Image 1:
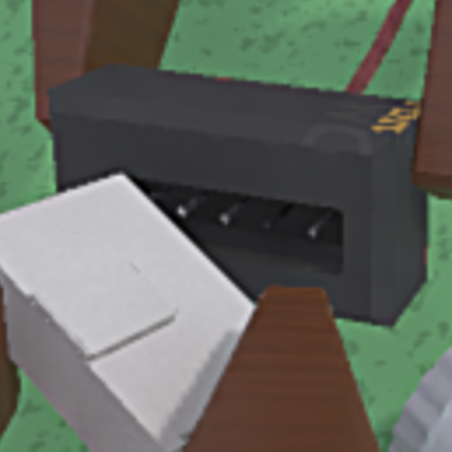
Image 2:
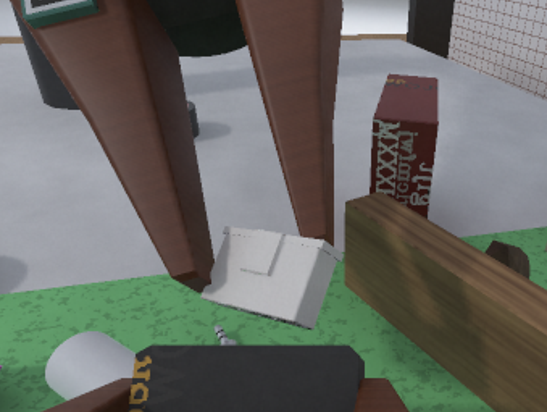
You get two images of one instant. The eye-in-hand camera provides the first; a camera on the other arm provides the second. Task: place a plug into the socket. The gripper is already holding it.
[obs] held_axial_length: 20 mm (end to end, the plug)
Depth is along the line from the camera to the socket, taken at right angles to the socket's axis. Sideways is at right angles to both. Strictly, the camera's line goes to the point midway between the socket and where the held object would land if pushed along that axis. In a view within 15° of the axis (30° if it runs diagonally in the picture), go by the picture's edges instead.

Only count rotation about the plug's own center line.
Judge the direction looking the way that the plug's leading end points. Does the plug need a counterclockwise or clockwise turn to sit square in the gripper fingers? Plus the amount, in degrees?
27° counterclockwise
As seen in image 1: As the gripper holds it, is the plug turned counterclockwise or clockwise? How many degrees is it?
27° clockwise
